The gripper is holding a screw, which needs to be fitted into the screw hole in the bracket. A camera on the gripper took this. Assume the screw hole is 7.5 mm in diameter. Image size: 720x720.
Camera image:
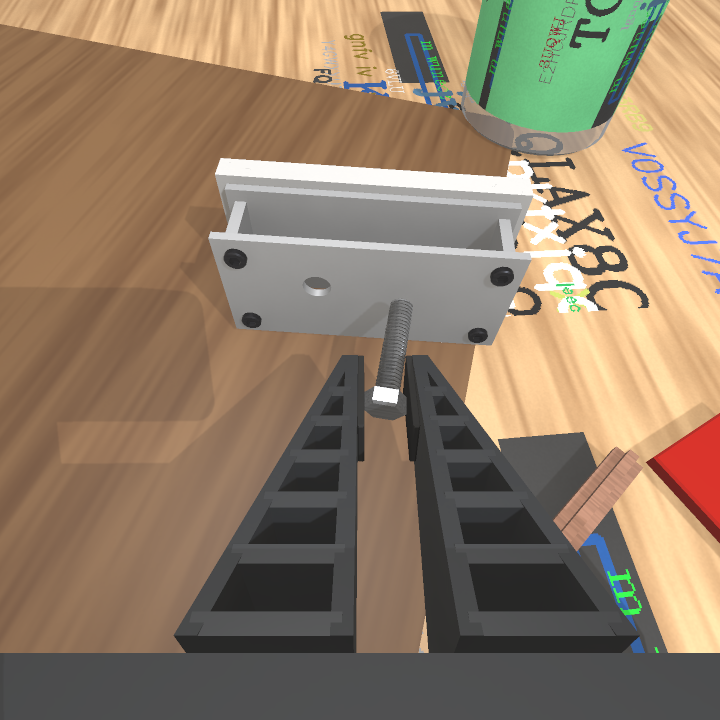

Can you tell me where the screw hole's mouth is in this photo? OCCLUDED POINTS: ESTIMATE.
(316, 286)
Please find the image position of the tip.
(401, 305)
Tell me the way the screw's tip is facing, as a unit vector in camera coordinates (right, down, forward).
[0.18, -0.87, 0.46]
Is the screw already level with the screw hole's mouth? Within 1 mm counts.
no
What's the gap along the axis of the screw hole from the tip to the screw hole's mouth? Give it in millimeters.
5.1 mm
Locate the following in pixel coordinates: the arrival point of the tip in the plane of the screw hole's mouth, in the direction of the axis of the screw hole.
(402, 289)
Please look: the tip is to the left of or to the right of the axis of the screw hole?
right
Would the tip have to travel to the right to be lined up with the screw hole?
no
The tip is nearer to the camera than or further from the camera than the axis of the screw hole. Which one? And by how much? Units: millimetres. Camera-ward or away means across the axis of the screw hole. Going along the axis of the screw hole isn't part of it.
nearer, 1.5 mm
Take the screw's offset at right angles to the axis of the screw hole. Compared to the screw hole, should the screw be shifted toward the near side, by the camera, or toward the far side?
Toward the far side, 1.5 mm.
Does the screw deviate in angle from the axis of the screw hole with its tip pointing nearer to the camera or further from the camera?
nearer
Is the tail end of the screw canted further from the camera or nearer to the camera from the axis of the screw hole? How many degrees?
further, 5°
